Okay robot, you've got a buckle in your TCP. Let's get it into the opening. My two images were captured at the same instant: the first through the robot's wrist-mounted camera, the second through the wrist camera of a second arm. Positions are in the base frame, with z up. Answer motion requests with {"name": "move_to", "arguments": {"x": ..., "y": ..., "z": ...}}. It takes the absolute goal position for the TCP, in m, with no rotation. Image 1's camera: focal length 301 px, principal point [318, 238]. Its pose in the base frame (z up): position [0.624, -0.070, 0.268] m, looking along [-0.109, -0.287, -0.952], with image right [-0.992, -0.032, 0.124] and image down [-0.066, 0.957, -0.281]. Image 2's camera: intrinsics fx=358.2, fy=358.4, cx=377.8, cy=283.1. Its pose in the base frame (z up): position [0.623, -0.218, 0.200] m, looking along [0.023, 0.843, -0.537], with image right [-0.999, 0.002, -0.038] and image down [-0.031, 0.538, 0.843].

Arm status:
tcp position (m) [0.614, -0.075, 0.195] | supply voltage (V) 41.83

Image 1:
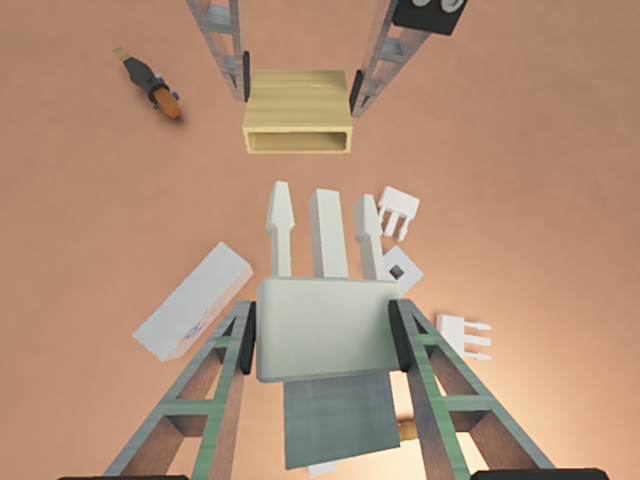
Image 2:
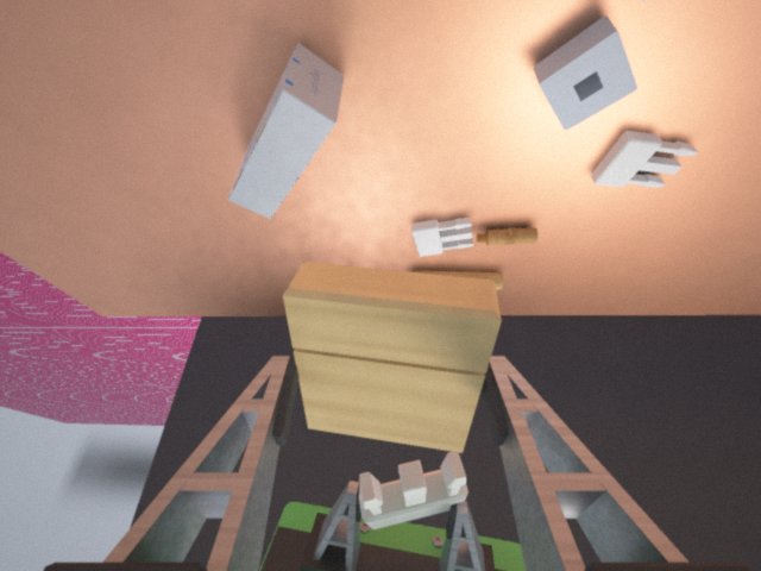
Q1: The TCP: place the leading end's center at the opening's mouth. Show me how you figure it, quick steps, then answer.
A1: Now at [0.614, -0.075, 0.195]
Move by [0.008, -0.023, -0.009]
x: 0.614 + 0.008 = 0.622
y: -0.075 - 0.023 = -0.098
z: 0.195 - 0.009 = 0.186
Final answer: {"name": "move_to", "arguments": {"x": 0.622, "y": -0.098, "z": 0.186}}

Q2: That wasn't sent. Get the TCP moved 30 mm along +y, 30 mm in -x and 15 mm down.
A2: {"name": "move_to", "arguments": {"x": 0.584, "y": -0.045, "z": 0.180}}
